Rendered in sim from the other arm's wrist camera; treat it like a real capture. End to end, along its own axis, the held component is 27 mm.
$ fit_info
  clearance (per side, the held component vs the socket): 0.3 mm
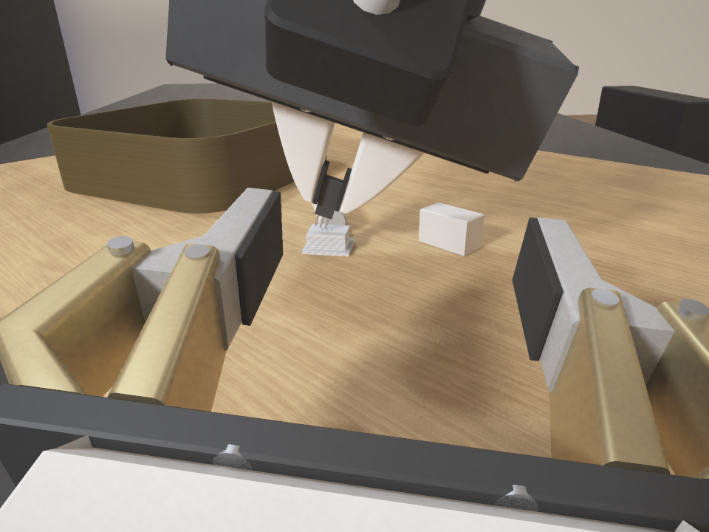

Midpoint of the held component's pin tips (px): (320, 227)
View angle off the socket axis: 69°
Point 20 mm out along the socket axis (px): (326, 190)
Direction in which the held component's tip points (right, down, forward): [-0.28, 0.78, 0.56]
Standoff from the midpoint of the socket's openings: 2 mm
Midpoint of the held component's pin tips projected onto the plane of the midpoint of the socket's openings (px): (320, 231)
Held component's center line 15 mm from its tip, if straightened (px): (318, 197)
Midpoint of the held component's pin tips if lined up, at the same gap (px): (328, 225)
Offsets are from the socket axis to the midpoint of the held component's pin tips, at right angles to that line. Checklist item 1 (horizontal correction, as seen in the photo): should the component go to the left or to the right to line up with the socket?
Right
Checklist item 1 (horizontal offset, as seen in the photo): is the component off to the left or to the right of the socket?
Left
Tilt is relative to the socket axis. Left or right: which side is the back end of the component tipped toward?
Right
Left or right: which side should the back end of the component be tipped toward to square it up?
Left
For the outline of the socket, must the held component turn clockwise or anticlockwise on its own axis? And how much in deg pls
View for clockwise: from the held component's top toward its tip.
Can't tell exactly from this view: somewhere between 13° clockwise and 25° anticlockwise. A closer look or another angle would help.
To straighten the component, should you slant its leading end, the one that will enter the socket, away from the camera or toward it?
toward
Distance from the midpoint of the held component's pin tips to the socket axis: 4 mm
